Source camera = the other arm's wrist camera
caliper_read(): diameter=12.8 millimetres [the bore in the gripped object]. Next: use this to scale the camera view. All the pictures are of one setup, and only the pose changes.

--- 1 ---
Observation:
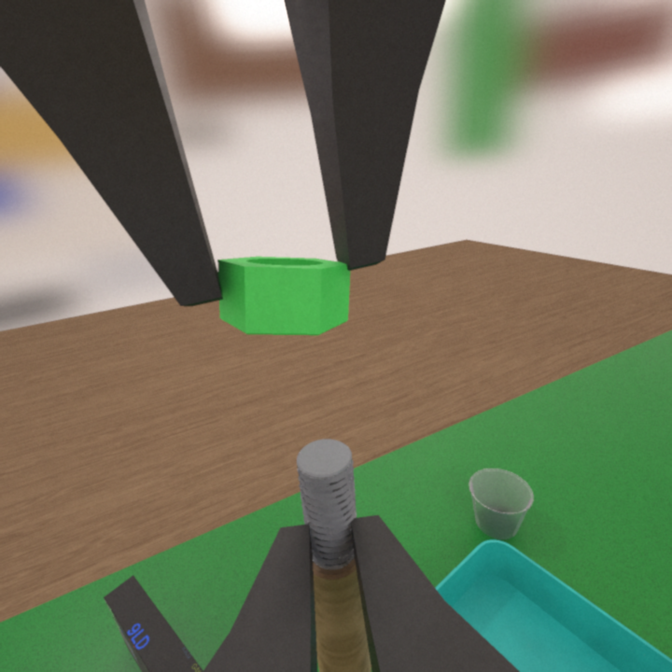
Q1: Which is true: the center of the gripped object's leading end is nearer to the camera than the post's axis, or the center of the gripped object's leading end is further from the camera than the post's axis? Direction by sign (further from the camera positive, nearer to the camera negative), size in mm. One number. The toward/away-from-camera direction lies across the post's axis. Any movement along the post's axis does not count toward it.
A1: -0.3
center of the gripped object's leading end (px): (285, 320)
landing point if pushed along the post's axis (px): (302, 460)
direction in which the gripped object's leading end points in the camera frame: [-0.04, 0.96, 0.27]

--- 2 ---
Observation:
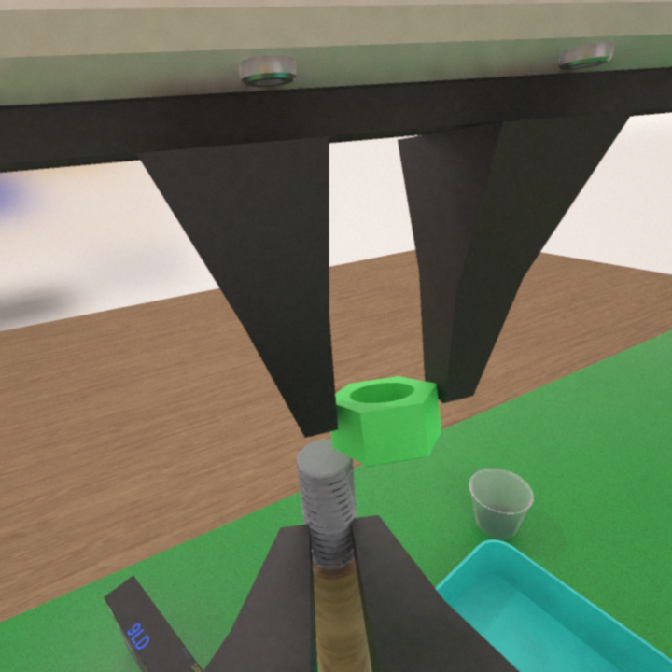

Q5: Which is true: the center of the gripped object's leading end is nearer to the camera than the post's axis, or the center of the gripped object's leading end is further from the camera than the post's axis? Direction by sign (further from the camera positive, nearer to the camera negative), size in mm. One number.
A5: -0.8
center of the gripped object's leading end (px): (387, 440)
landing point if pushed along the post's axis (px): (387, 455)
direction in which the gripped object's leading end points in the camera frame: [0.14, 0.98, 0.15]

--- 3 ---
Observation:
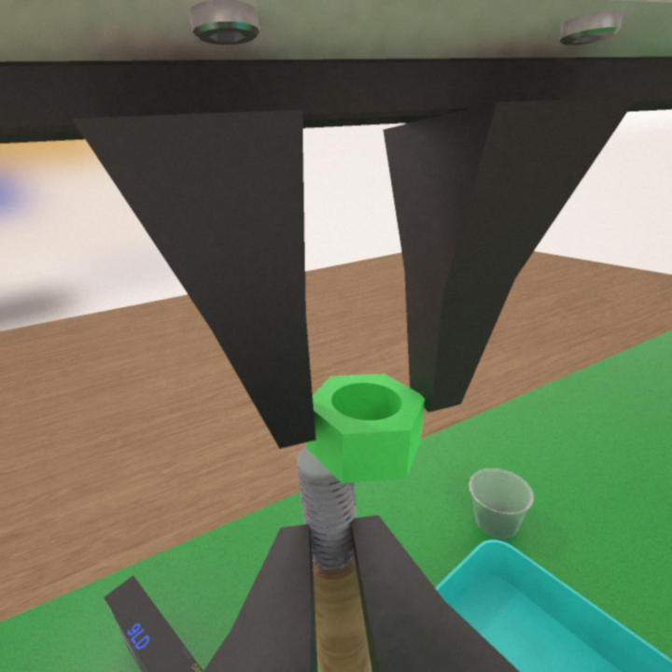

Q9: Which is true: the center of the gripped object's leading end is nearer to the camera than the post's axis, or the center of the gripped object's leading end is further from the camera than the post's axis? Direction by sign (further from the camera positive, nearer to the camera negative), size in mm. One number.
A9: -4.5
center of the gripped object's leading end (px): (364, 445)
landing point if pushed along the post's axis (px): (365, 468)
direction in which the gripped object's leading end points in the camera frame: [-0.01, 0.92, 0.38]

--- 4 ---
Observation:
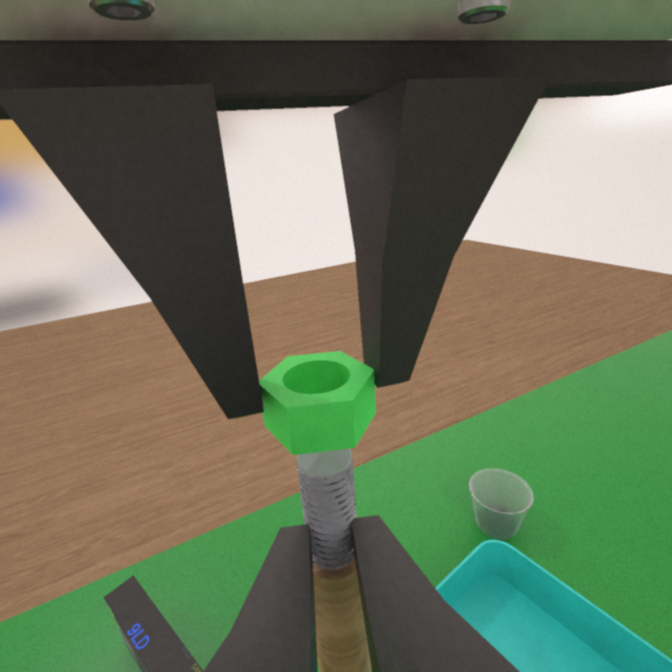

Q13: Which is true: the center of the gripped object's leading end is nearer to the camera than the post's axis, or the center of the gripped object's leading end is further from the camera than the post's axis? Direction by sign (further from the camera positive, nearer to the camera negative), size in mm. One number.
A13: 0.0
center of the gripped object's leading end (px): (320, 420)
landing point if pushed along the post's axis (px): (324, 455)
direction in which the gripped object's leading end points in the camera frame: [0.07, 0.91, 0.40]

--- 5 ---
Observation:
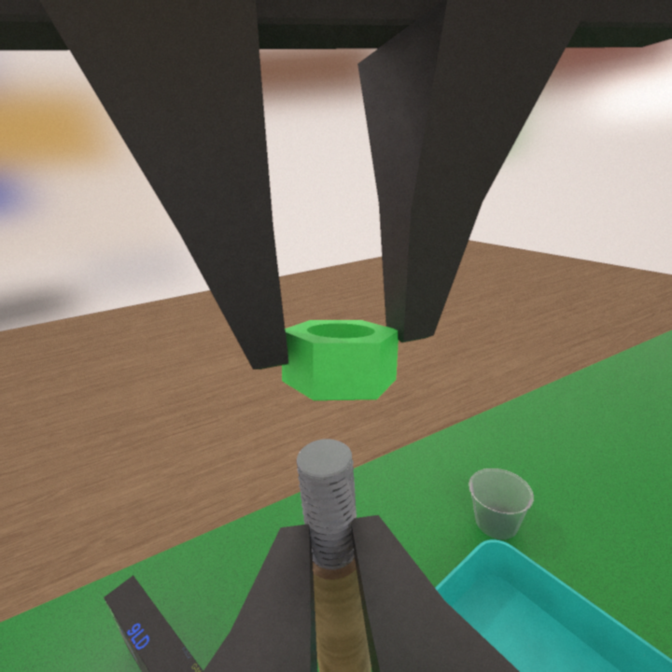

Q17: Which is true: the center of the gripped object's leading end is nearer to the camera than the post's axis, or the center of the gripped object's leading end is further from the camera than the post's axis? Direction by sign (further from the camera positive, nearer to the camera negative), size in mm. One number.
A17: 1.0
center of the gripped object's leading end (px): (339, 381)
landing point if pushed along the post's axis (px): (344, 450)
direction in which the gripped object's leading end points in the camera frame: [-0.02, 0.97, 0.23]

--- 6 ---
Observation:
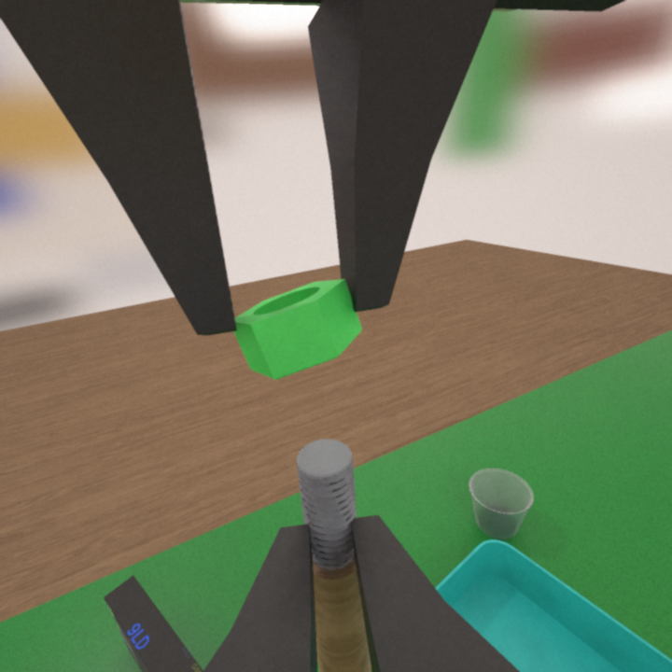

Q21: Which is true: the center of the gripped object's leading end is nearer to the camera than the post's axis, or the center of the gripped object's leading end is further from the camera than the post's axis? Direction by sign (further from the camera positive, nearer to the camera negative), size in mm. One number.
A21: 1.3
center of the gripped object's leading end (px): (306, 350)
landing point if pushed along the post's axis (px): (317, 452)
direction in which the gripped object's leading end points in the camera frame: [0.34, 0.90, 0.29]

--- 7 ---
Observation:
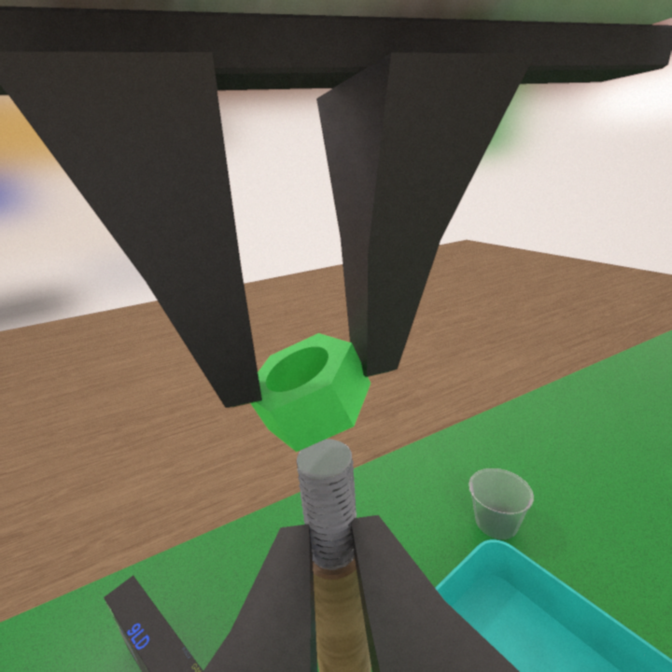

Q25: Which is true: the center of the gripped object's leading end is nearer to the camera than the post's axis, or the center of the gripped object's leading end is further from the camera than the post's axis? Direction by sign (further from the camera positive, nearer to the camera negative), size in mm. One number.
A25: 0.0
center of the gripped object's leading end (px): (319, 407)
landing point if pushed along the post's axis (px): (324, 455)
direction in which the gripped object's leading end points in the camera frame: [0.40, 0.80, 0.45]
